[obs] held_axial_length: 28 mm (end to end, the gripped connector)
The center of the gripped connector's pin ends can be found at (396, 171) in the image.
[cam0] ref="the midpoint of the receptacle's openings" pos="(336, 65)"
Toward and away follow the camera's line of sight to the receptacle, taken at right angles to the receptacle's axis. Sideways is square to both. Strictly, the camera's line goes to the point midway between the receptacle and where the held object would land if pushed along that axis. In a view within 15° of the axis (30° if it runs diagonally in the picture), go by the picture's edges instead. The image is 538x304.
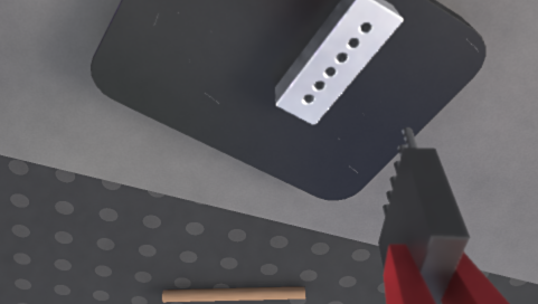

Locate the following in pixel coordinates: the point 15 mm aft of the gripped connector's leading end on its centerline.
(411, 227)
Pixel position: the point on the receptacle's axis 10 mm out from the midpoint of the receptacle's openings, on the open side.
(342, 84)
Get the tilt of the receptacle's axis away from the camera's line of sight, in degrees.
30.6°
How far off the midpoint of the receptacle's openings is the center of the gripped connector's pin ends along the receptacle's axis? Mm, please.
27.6 mm
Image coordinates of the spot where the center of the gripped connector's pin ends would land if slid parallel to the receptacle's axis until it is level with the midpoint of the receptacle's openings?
(369, 104)
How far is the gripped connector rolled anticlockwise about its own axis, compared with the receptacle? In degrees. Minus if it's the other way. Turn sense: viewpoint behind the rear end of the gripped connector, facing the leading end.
31.6
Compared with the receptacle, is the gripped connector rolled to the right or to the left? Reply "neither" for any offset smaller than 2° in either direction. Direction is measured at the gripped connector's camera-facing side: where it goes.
Left
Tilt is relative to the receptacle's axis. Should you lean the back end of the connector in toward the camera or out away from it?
toward
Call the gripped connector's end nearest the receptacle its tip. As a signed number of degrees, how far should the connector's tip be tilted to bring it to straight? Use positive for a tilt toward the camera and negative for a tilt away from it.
-5.1°
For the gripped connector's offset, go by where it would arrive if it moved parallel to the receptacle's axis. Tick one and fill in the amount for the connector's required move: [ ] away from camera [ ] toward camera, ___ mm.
Toward camera, 15.6 mm
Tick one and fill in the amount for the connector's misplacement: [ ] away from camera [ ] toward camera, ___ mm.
Away from camera, 15.6 mm
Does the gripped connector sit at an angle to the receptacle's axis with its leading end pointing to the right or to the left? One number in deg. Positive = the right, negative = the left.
4.8
